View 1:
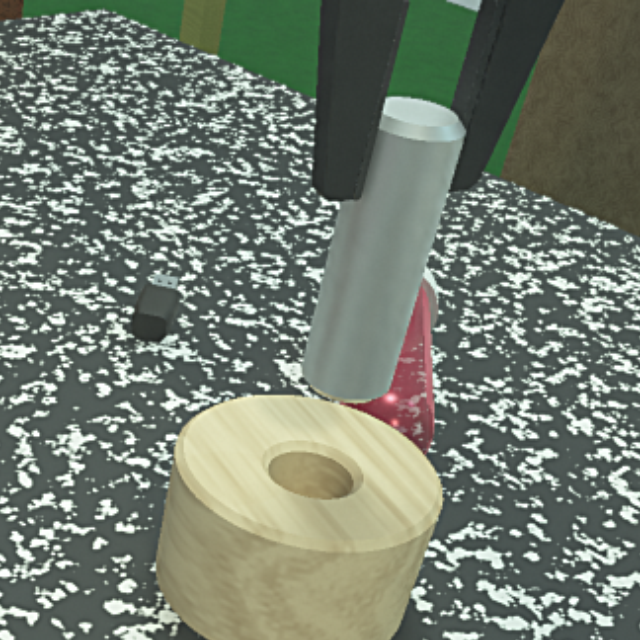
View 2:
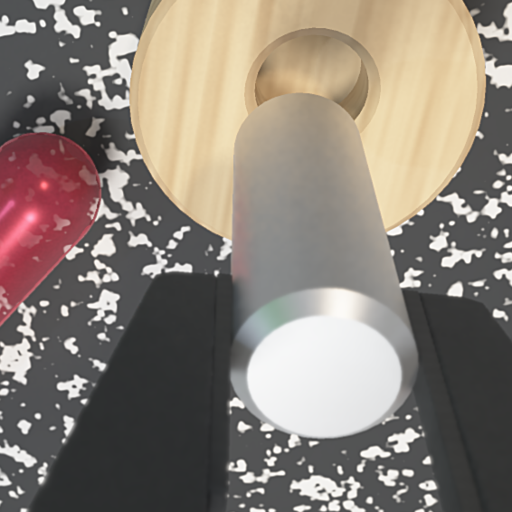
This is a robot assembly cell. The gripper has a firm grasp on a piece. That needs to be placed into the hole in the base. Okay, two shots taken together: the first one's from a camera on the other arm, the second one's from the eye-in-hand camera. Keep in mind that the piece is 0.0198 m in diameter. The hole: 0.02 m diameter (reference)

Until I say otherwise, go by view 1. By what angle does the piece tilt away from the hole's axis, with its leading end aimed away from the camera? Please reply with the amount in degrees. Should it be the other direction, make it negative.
0.0

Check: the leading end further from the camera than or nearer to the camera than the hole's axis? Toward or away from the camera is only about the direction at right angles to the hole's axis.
Further
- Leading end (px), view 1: (343, 384)
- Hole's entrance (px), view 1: (312, 468)
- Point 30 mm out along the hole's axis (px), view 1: (343, 352)
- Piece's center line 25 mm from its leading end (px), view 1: (371, 278)
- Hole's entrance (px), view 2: (311, 92)
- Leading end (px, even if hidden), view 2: (296, 146)
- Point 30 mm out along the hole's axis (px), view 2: (324, 165)
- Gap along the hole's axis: 20.9 mm
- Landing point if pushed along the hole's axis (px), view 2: (290, 98)
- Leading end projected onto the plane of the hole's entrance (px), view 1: (322, 463)
